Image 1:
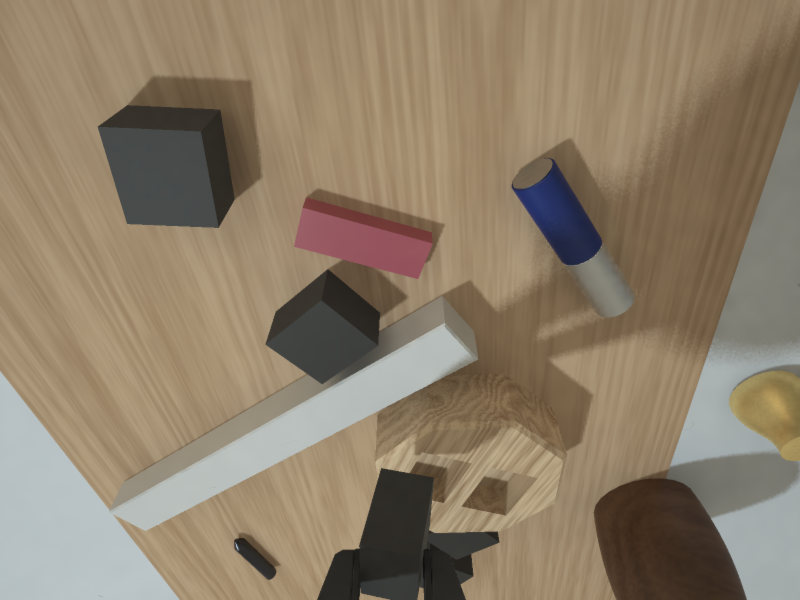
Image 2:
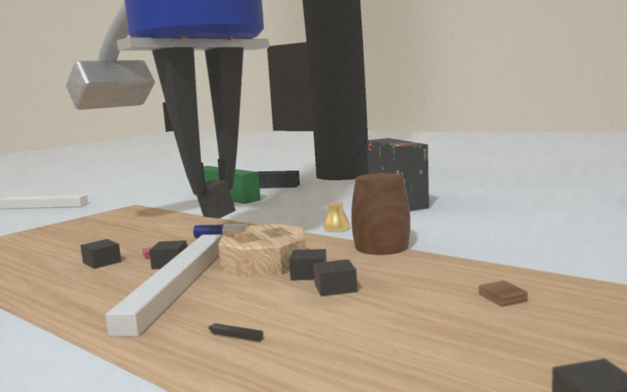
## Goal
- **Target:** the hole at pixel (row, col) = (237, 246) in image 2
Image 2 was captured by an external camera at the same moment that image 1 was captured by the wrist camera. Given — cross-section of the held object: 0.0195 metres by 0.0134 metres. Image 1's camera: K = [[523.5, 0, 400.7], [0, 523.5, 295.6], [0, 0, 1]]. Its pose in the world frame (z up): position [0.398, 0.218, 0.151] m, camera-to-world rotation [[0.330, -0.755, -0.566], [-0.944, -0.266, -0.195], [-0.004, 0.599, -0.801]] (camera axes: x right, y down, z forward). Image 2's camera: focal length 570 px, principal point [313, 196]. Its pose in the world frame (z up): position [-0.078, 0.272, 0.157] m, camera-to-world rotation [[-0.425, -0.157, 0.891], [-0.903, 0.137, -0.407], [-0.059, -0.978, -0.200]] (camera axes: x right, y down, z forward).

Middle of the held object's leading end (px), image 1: [406, 497]
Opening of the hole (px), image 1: [433, 478]
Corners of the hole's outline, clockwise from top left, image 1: [421, 452], [472, 463], [444, 503], [397, 493]
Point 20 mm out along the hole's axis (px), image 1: [436, 544]
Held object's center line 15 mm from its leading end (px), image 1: [394, 551]
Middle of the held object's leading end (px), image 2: [219, 213]
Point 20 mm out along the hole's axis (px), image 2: [243, 208]
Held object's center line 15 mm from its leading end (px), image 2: [212, 192]
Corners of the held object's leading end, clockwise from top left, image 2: [203, 216], [219, 209], [235, 210], [219, 218]
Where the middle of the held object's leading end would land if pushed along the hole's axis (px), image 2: [221, 237]
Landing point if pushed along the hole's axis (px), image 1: [406, 446]

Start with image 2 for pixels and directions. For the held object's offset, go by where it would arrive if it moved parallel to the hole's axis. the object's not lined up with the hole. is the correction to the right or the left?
to the right

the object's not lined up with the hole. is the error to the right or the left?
to the left

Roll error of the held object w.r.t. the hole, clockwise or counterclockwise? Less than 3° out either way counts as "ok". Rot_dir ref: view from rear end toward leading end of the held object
Counterclockwise

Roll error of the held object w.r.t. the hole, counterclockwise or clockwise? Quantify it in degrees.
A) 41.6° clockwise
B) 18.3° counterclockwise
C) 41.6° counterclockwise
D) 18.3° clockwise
B

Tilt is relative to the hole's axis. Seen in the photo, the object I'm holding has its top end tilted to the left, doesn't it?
Yes

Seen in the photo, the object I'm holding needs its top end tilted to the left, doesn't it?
No

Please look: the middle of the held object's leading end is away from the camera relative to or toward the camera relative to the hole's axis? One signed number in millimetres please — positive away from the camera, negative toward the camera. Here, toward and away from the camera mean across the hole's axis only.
+7.8
